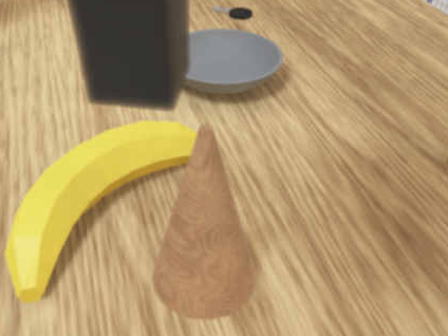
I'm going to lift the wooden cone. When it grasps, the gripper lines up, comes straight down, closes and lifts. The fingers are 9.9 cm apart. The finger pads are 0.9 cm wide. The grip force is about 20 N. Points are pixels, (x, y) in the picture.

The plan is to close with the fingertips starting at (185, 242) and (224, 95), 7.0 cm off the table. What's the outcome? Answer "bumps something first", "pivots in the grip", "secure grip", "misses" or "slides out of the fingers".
secure grip
